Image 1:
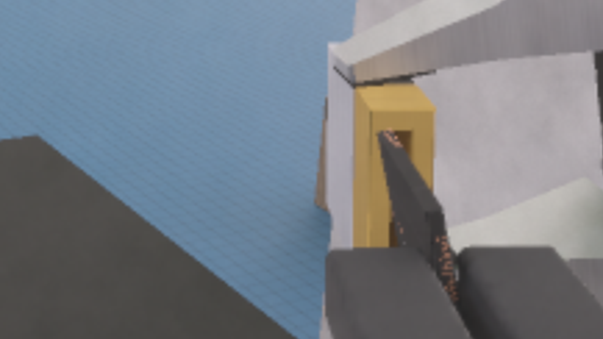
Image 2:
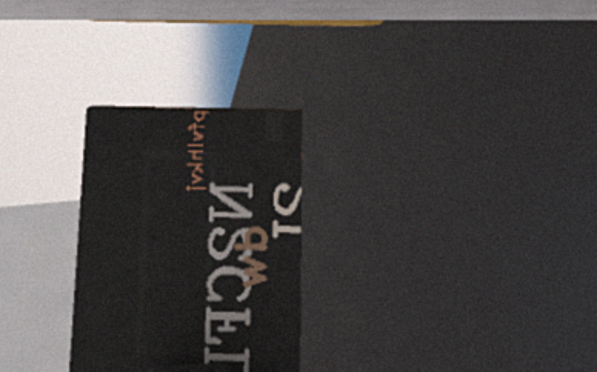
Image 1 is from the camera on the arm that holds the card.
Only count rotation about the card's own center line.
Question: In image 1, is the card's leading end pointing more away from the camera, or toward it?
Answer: Away
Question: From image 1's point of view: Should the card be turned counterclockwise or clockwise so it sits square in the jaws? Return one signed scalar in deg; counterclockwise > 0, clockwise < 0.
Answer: -11.5
